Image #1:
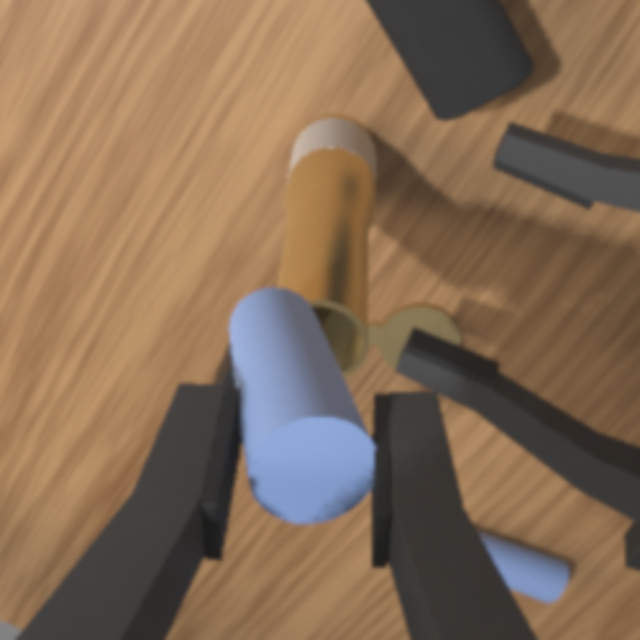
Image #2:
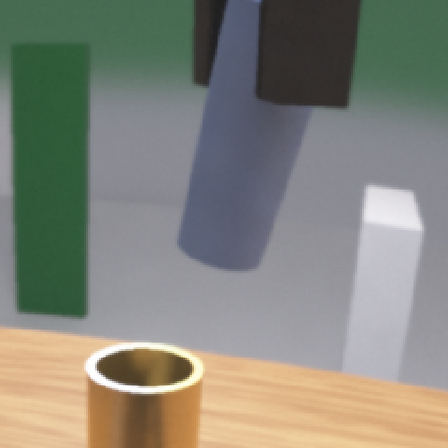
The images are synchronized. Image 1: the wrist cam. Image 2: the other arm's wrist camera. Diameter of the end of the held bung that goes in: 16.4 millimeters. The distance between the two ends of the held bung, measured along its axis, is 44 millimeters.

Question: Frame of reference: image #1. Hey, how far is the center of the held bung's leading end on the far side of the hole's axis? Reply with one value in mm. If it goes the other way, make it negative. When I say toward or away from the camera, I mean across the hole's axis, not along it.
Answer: -13.9

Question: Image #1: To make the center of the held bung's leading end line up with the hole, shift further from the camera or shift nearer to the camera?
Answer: further

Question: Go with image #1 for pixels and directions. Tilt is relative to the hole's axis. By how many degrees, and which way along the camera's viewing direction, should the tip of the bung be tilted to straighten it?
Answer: 7° toward the camera

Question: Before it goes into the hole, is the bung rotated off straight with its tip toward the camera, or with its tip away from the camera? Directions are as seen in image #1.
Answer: It's rotated with its tip away from the camera.

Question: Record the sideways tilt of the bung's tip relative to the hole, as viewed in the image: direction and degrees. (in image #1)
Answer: Left, 11°

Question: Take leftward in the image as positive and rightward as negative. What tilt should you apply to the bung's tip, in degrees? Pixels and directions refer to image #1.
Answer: -11°
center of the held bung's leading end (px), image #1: (272, 326)
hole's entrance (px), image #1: (318, 343)
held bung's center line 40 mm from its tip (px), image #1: (308, 453)
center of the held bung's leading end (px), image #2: (219, 250)
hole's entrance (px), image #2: (144, 366)
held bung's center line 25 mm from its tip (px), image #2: (255, 116)
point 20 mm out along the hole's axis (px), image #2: (148, 252)
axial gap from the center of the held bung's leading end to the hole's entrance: 17.9 mm
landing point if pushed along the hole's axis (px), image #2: (213, 344)
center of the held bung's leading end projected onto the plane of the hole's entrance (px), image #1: (281, 276)

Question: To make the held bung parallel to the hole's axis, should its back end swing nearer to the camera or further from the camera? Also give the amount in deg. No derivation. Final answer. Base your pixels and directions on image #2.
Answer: further, 10 degrees

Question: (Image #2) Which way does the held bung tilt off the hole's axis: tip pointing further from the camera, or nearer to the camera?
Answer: further

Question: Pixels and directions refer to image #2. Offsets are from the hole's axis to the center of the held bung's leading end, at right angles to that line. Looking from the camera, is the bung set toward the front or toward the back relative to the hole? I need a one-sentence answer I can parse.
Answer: It is set toward the back.
